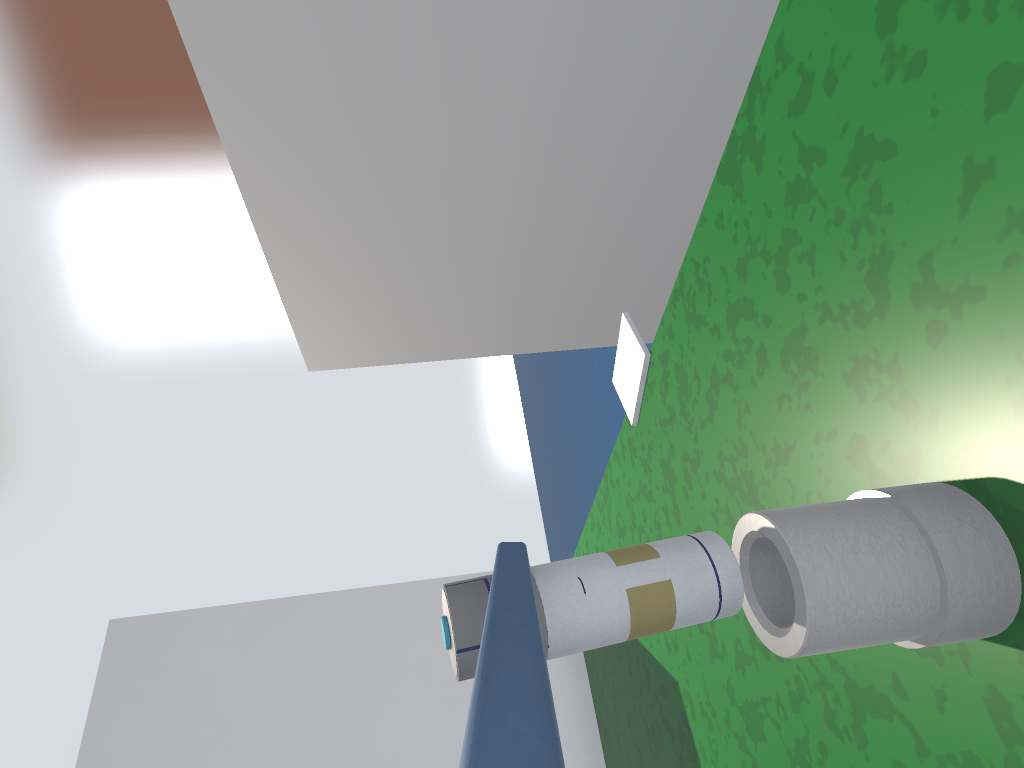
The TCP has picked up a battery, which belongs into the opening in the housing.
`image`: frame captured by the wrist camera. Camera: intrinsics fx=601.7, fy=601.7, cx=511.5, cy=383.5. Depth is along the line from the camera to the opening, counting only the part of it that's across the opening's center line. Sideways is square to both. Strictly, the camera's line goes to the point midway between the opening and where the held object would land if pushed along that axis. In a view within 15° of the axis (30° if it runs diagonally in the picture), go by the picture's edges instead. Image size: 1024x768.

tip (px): (719, 572)
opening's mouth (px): (764, 582)
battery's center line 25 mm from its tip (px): (630, 592)
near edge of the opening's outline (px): (787, 580)
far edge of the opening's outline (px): (745, 584)
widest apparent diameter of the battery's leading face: 88 px
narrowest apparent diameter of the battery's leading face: 41 px
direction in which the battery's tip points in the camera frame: [0.96, -0.12, 0.24]
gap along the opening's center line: 9 mm
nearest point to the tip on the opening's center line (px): (730, 587)
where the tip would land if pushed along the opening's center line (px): (753, 567)
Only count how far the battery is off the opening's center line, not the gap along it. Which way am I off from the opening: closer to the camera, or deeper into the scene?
Deeper into the scene.
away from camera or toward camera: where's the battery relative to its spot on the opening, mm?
away from camera, 4 mm
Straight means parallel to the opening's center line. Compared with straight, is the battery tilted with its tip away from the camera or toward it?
It's tilted with its tip away from the camera.
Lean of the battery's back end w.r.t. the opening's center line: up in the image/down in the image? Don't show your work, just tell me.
down
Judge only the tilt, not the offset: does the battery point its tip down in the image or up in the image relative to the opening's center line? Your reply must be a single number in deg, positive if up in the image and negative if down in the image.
4
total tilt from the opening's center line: 7°
